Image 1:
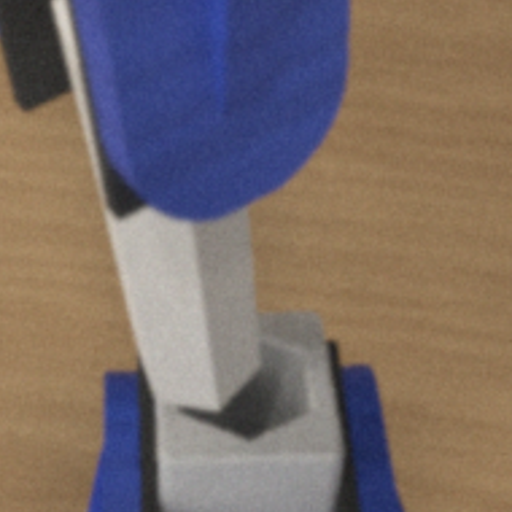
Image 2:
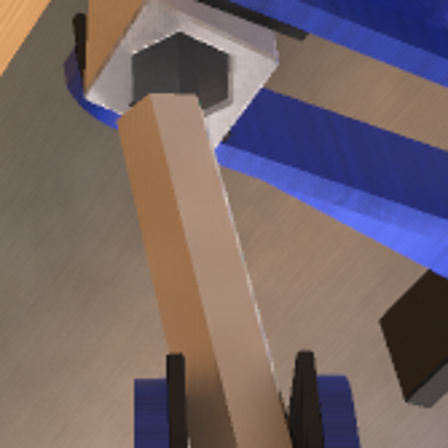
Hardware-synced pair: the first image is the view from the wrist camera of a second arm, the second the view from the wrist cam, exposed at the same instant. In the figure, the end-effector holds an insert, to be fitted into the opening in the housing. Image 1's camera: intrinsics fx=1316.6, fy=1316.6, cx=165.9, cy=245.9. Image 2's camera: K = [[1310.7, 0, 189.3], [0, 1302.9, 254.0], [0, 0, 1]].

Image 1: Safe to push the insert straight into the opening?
No. Tilt the insert's rear end 4° right and 16° farther from the camera, pivoting on its tip. Roll it 15° clockwise, as seen from its rear end. Shift the insert 4 mm right. Then slide it straight in.
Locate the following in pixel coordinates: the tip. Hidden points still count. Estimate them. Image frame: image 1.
(198, 358)
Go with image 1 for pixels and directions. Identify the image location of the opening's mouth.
(244, 380)
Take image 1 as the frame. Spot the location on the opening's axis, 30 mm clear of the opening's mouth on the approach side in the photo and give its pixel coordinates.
(260, 97)
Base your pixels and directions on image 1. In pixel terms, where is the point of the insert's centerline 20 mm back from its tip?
(178, 232)
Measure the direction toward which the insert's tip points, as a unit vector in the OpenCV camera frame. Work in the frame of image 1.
[0.10, 0.53, 0.84]
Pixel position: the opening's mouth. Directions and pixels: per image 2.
(180, 80)
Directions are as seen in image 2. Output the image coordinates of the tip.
(161, 119)
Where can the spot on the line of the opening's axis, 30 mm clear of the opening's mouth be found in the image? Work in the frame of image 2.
(188, 271)
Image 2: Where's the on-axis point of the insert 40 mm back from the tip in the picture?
(242, 443)
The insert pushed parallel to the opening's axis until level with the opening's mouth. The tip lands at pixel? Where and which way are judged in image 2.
(161, 104)
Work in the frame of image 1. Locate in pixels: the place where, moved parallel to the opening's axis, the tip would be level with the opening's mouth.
(198, 379)
